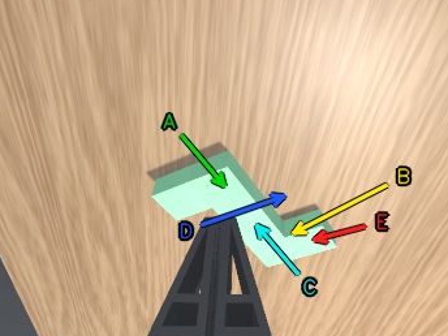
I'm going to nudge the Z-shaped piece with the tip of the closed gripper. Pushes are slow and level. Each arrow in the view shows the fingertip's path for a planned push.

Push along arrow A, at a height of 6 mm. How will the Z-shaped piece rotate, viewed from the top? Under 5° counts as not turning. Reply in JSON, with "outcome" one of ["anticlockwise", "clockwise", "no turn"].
{"outcome": "no turn"}
